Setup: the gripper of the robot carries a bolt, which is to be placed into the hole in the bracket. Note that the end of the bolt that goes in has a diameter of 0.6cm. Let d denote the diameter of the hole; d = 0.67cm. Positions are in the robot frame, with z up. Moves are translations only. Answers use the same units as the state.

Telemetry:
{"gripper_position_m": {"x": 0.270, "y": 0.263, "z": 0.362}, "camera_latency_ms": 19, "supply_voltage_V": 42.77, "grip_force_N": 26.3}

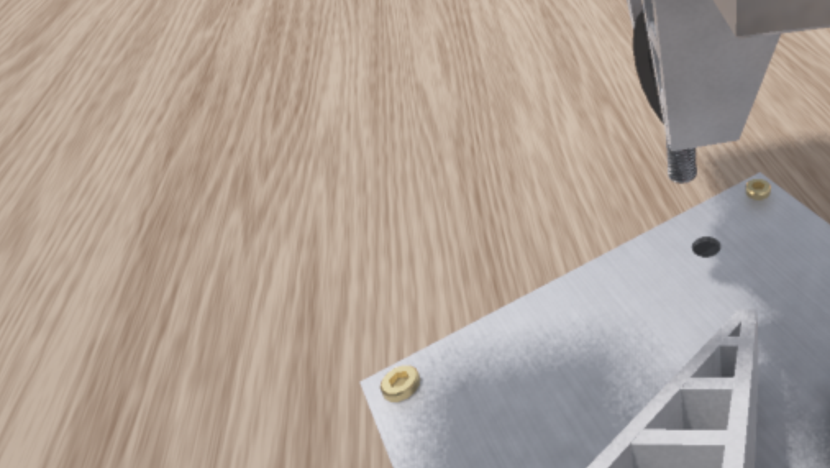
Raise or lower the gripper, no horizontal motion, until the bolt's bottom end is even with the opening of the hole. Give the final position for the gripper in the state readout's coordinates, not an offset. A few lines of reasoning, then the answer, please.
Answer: Now at {"x": 0.270, "y": 0.263, "z": 0.362}
Move by {"x": 0.000, "y": 0.000, "z": -0.025}
x: 0.270 + 0.000 = 0.270
y: 0.263 + 0.000 = 0.263
z: 0.362 - 0.025 = 0.337
Answer: {"x": 0.270, "y": 0.263, "z": 0.337}
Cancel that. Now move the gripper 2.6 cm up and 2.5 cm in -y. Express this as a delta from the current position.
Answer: {"x": 0.000, "y": -0.025, "z": 0.026}
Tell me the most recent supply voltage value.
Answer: 42.77 V
